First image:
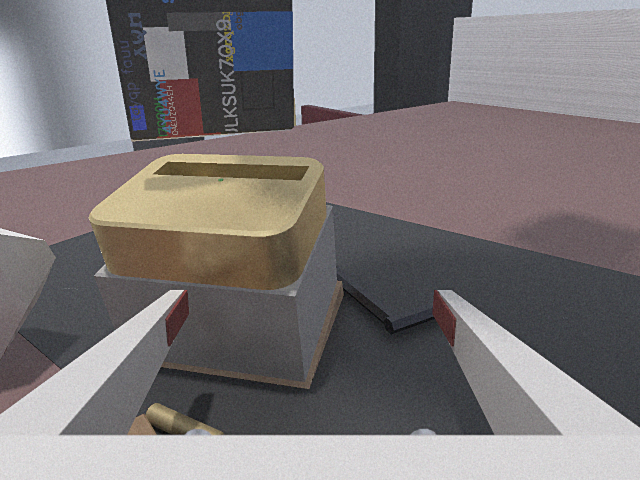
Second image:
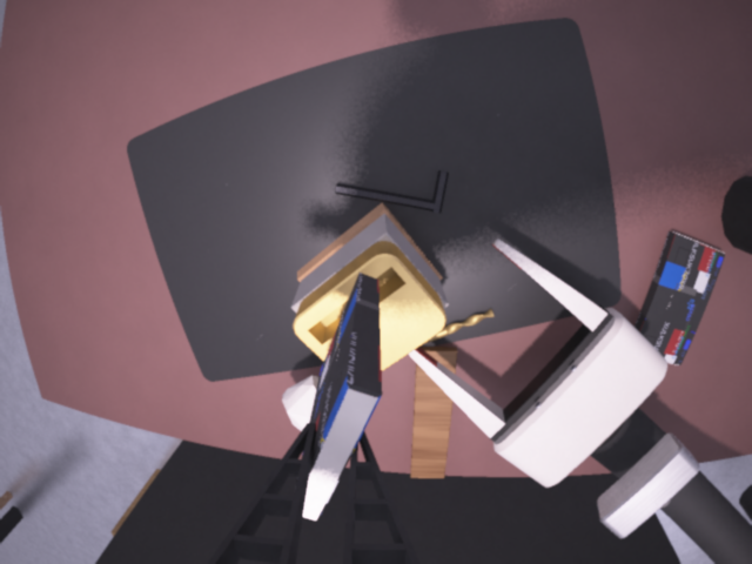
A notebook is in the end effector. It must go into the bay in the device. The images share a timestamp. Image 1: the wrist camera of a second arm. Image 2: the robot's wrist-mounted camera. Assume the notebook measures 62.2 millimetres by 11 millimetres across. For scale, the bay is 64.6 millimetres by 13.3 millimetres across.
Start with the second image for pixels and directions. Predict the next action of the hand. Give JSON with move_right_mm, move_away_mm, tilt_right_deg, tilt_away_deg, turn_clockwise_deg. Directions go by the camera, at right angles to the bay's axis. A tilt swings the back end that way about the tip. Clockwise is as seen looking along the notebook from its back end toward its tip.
{"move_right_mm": 2.8, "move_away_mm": -2.5, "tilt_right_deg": 1, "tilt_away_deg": 6, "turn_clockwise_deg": 29}
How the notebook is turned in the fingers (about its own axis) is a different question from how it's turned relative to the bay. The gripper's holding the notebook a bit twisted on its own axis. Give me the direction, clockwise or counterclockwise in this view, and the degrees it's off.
Clockwise, 21°
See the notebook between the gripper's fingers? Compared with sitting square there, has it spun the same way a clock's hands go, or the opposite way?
It has spun the same way as a clock's hands, by 21°.
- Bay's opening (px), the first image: (229, 170)
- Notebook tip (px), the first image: (214, 132)
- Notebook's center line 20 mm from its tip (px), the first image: (209, 80)
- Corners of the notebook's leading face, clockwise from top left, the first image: (134, 134), (287, 124), (292, 130), (132, 141)
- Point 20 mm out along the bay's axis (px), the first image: (221, 123)
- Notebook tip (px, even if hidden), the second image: (348, 325)
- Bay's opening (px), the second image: (355, 307)
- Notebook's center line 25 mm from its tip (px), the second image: (345, 346)
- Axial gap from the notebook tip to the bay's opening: 16 mm
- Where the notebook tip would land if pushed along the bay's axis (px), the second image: (349, 311)
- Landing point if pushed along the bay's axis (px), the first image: (221, 169)
